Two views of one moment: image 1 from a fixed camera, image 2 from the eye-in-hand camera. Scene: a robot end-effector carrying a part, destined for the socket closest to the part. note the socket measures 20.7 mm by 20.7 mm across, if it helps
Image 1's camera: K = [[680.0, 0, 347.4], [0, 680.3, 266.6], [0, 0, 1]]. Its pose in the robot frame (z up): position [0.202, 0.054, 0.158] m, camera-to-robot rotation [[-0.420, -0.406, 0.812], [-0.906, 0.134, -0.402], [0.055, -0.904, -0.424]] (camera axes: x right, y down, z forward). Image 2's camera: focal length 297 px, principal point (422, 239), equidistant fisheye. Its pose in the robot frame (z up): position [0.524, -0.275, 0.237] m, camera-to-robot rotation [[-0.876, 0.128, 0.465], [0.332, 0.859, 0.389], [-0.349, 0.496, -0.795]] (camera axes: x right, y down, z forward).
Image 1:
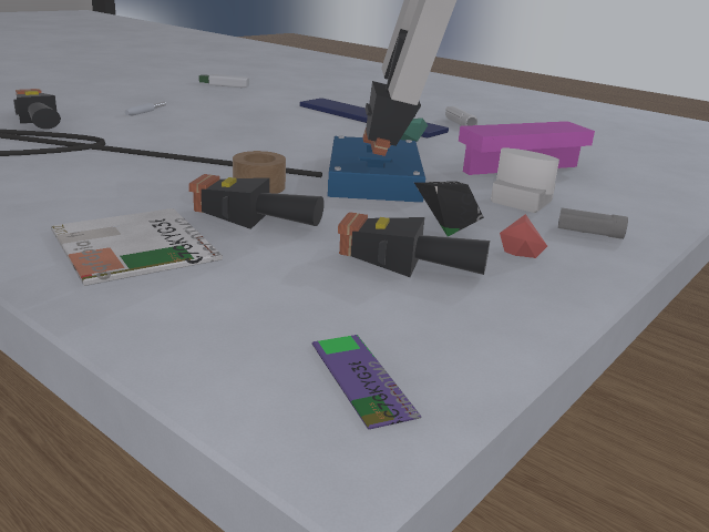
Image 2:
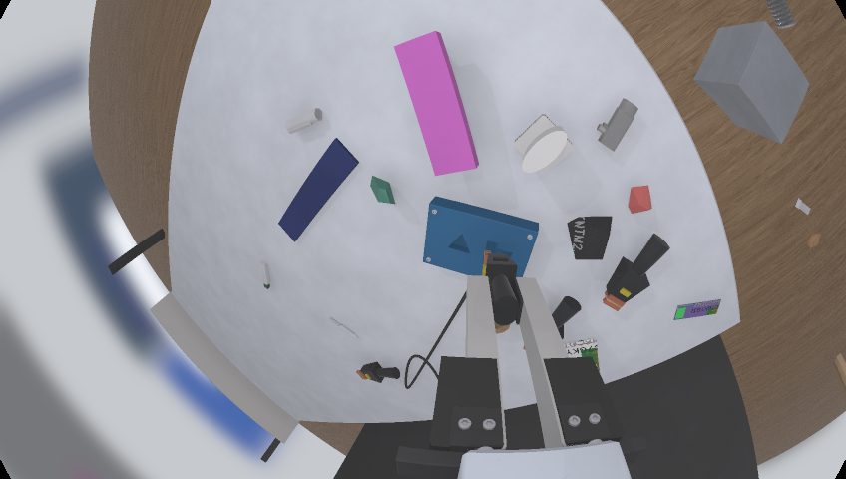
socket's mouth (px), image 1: (375, 162)
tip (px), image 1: (377, 148)
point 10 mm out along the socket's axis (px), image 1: (376, 147)
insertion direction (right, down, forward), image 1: [-0.05, 0.90, 0.42]
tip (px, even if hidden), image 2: (494, 261)
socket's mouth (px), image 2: (497, 255)
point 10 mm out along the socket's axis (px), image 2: (495, 262)
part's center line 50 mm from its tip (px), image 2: (501, 292)
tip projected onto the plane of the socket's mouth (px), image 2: (496, 255)
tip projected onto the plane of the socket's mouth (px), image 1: (376, 162)

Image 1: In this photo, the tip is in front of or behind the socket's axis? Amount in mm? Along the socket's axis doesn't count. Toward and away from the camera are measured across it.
behind, 0.9 mm

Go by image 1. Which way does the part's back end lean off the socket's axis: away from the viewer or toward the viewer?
toward

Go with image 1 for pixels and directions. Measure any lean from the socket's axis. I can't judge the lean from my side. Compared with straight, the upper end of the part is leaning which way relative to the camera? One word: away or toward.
toward

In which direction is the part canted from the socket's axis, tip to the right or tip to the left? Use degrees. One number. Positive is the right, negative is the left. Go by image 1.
-14

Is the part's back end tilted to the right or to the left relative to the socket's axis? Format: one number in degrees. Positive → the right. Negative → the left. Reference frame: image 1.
+14

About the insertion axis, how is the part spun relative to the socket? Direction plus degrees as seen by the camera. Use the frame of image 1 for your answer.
CCW 9°

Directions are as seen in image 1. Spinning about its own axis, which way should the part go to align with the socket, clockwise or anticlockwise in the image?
It should go clockwise.
